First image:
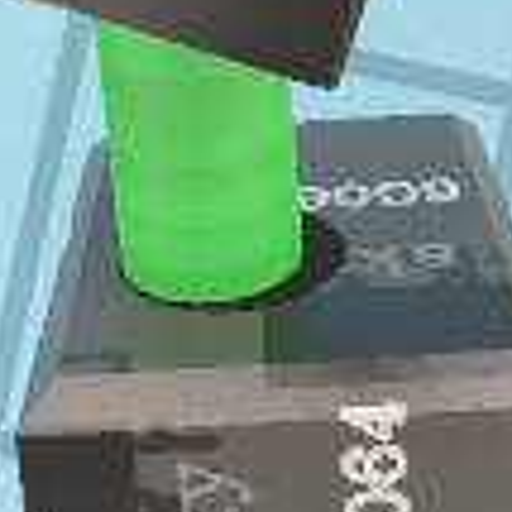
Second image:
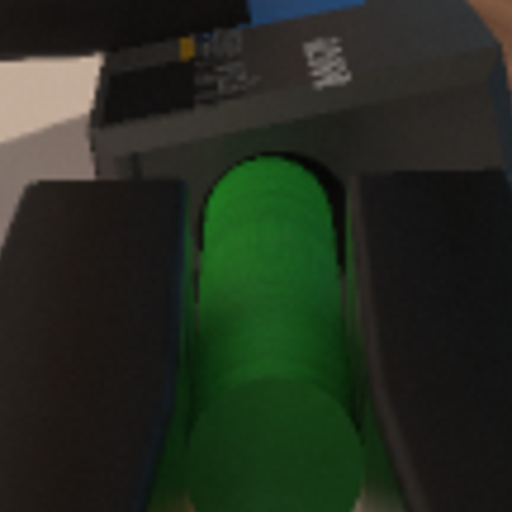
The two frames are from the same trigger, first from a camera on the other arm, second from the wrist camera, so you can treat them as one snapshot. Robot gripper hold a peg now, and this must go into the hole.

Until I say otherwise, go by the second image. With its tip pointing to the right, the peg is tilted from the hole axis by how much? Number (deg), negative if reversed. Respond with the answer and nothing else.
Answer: 2
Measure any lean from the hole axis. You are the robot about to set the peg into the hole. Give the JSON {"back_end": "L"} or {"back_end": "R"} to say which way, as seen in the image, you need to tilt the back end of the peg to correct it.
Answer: {"back_end": "R"}
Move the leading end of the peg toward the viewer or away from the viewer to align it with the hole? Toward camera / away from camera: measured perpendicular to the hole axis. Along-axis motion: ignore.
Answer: Away
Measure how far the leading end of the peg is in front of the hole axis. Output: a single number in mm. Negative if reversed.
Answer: 1.0
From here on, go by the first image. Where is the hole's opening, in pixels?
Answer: [232, 254]
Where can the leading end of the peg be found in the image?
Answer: [212, 254]
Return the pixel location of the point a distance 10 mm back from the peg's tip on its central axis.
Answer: [195, 80]
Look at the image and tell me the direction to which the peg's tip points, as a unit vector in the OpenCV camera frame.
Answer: [0.08, 0.94, 0.33]
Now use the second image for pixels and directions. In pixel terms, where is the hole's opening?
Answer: [277, 231]
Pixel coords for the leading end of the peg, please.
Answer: [268, 221]
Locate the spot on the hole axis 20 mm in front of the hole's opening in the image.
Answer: [296, 359]
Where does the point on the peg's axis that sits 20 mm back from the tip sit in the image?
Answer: [271, 347]
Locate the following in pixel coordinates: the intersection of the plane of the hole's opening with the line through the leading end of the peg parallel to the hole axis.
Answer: [268, 219]
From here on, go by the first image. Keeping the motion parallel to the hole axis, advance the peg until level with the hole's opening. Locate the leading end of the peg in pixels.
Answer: [213, 260]
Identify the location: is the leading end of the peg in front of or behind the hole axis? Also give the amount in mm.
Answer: 0.5 mm in front
